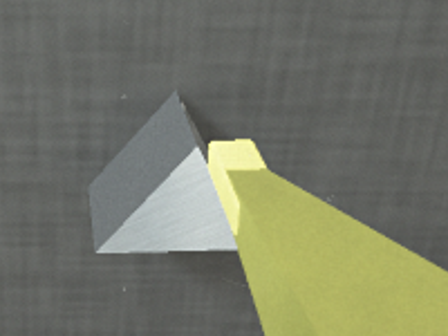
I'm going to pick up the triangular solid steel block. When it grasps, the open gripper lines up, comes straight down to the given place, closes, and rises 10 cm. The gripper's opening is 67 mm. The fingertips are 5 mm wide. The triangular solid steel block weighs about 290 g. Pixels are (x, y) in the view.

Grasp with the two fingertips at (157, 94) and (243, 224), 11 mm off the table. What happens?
It's held firmly, and lifts cleanly.
